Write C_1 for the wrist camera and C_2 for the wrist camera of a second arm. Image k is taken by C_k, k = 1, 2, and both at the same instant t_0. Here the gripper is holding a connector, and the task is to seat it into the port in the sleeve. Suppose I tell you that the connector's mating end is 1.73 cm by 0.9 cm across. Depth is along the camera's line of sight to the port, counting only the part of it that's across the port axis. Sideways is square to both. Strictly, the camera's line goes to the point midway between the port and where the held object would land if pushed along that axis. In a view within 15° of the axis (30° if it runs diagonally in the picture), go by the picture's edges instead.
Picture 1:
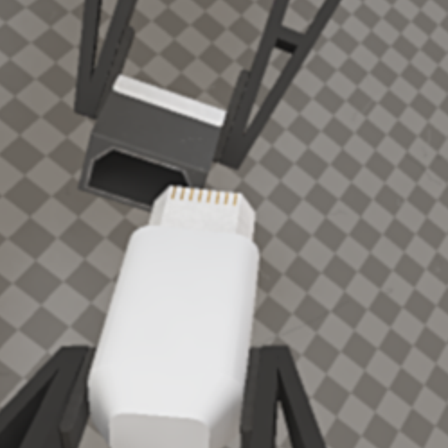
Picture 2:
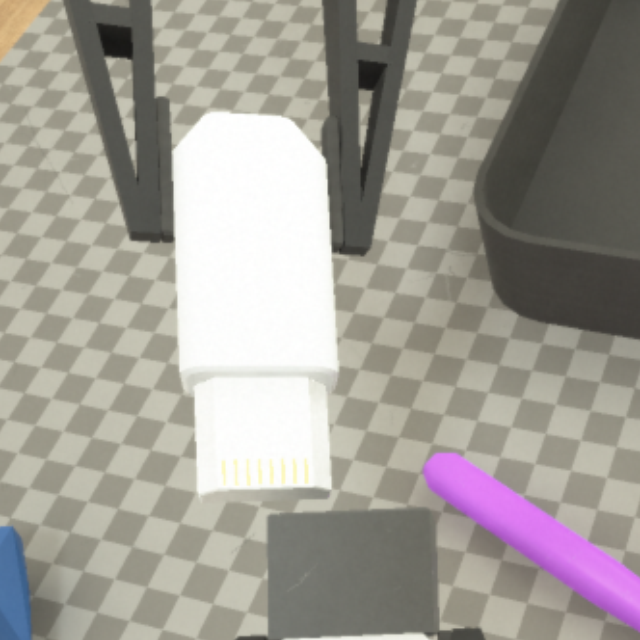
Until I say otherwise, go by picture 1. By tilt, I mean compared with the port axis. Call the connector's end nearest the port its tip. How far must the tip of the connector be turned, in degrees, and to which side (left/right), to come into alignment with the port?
2 degrees, right
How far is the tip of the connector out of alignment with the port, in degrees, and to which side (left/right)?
2 degrees, left
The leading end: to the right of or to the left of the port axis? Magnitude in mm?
11.9 mm right
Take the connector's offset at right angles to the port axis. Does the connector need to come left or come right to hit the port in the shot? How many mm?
Left, 11.9 mm
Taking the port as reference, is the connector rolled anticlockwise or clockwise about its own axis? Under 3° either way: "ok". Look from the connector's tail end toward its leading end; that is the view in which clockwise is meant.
Anticlockwise
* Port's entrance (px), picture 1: (142, 181)
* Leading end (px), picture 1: (205, 210)
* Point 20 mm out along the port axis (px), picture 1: (116, 248)
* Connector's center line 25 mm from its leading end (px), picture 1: (186, 303)
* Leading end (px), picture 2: (266, 495)
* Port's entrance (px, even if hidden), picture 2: (355, 517)
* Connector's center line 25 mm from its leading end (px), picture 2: (257, 317)
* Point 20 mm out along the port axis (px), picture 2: (352, 374)
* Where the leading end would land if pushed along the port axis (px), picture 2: (266, 520)
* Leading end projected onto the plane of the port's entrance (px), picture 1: (207, 199)
